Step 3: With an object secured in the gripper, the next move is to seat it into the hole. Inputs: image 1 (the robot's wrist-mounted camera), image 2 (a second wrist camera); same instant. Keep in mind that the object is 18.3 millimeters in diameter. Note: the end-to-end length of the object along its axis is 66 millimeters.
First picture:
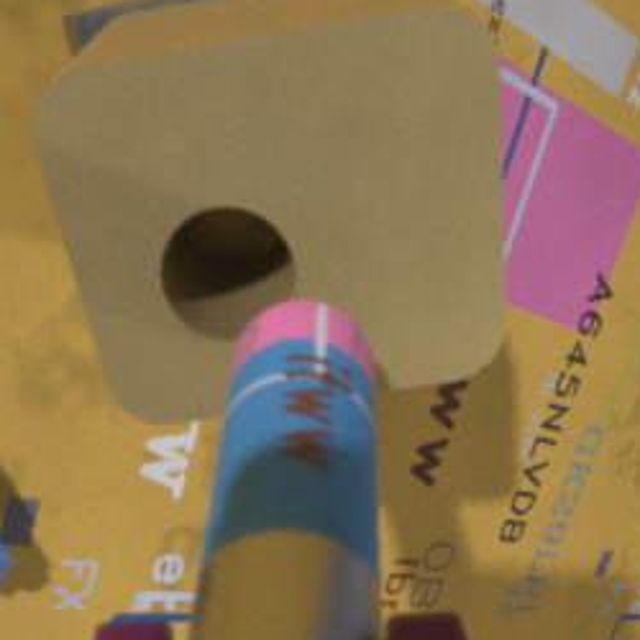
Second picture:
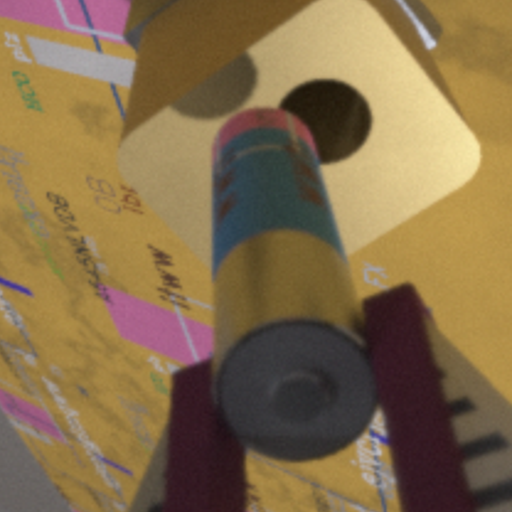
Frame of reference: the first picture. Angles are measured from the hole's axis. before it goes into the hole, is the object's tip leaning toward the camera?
yes
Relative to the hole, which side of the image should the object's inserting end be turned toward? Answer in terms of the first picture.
Left
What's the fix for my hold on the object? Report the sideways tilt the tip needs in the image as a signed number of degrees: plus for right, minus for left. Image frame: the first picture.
-4°
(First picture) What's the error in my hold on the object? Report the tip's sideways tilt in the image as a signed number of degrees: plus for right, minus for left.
4°
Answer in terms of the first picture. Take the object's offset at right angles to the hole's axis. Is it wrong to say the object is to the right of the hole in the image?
No
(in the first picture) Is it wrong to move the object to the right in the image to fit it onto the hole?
Yes
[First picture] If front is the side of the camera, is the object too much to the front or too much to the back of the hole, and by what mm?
Too much to the back, 6.9 mm.
